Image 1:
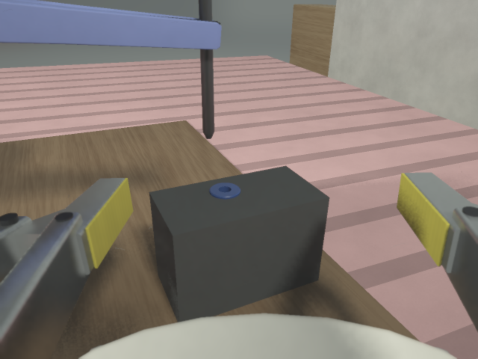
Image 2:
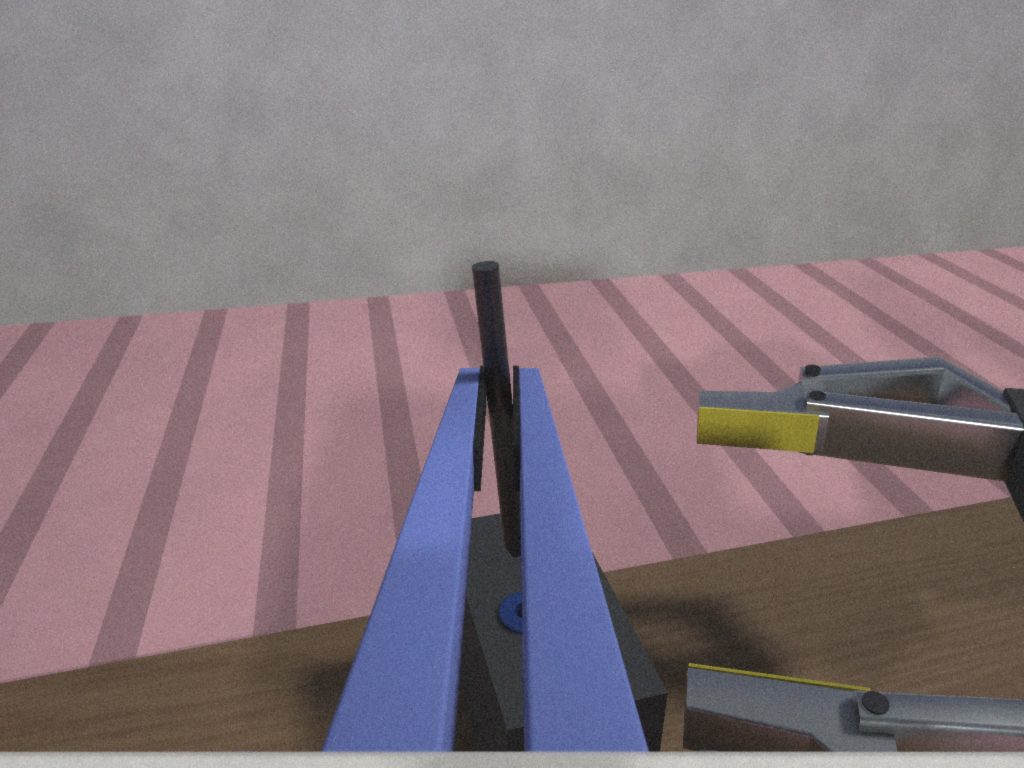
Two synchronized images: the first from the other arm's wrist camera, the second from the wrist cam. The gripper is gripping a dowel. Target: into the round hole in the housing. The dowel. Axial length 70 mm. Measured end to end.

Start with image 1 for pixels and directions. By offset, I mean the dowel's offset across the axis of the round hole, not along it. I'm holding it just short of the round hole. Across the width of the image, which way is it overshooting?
To the left.
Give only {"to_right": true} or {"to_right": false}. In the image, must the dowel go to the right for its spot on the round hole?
{"to_right": true}
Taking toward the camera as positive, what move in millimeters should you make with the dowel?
2 mm
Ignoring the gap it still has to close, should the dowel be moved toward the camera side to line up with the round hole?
Yes
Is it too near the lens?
No
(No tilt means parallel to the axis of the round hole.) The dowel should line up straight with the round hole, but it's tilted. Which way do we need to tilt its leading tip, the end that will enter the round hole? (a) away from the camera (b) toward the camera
a
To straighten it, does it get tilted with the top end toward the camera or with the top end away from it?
Top toward
